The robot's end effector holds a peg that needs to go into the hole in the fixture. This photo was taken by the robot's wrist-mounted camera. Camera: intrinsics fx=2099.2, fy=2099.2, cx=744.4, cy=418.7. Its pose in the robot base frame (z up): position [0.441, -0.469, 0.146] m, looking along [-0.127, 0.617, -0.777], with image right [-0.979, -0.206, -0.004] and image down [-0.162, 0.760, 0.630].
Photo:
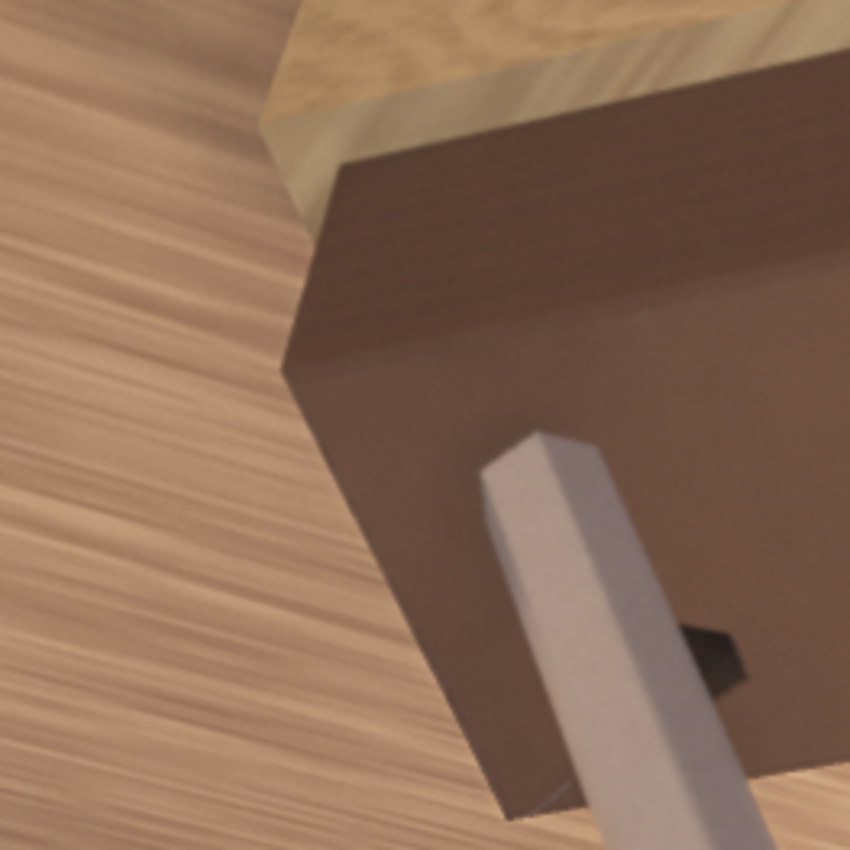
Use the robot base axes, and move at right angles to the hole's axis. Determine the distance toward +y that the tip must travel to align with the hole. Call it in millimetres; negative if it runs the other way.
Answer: +18
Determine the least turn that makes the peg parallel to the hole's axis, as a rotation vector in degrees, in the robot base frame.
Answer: [-5, 18, 0]
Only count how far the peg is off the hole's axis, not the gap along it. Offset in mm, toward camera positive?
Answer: 19 mm
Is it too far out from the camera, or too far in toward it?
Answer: Too far in toward the camera, 19 mm.
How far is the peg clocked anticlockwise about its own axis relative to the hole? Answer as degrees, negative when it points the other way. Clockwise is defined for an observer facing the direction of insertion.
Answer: -14.5
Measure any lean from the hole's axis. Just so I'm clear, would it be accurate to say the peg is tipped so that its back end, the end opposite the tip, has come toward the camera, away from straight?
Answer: Yes
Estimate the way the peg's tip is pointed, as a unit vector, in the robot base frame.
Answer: [0.31, 0.08, -0.95]
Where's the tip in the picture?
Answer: (541,485)
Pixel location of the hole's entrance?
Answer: (685,667)
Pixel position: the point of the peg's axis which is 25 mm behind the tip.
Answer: (672,807)
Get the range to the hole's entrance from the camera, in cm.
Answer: 13.5 cm
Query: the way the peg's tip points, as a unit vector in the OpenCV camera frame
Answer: [-0.32, -0.58, 0.75]
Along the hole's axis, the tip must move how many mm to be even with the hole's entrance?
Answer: 6 mm
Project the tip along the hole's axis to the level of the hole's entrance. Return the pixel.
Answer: (549,422)
